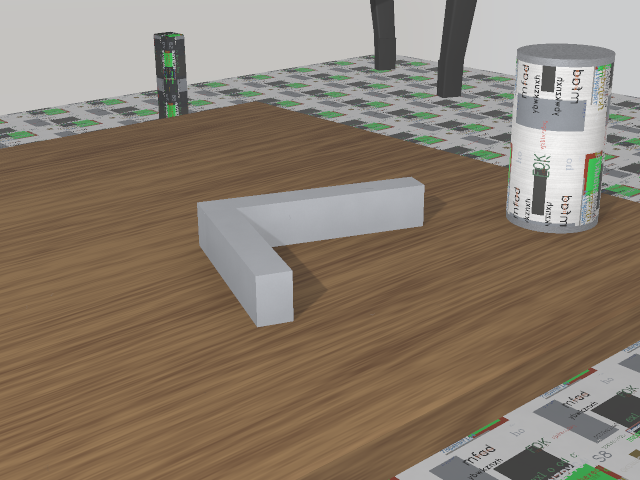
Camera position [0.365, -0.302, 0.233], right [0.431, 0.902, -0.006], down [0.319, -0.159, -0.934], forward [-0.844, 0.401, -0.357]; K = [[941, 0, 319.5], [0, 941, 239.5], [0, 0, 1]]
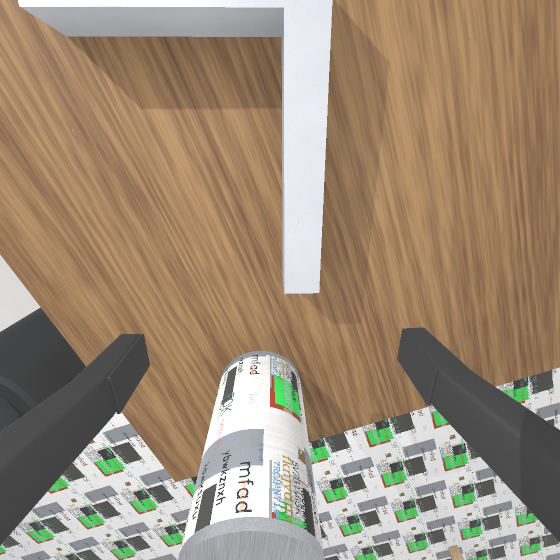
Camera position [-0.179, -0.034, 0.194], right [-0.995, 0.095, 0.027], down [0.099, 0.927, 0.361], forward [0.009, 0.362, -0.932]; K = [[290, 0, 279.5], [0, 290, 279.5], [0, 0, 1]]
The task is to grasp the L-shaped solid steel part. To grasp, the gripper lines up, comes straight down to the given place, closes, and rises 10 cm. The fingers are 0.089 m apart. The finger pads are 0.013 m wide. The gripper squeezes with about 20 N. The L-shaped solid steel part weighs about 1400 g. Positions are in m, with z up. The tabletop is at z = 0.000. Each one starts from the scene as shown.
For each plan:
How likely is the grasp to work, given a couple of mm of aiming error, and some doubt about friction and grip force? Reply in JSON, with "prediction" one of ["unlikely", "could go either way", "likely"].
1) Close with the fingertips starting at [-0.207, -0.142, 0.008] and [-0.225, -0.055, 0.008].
{"prediction": "unlikely"}
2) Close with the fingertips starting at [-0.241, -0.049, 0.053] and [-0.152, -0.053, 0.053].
{"prediction": "unlikely"}
